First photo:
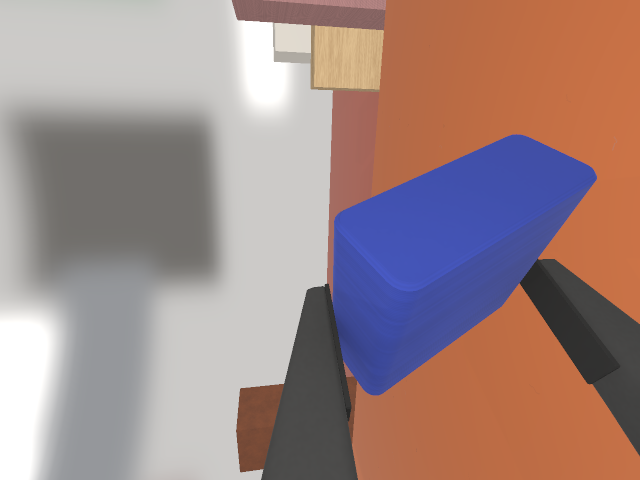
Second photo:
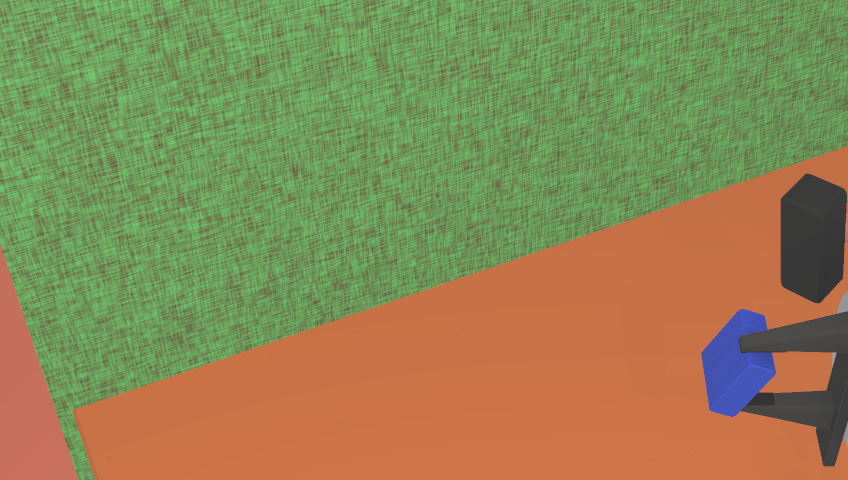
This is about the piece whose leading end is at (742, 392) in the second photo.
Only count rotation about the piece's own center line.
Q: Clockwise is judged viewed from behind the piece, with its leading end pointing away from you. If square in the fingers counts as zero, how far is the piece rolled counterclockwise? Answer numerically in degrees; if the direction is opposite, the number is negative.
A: 25
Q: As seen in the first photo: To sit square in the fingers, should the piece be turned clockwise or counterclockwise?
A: Clockwise
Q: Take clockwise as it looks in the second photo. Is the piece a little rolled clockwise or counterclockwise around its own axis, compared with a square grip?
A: Clockwise
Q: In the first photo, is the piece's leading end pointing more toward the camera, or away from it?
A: Away
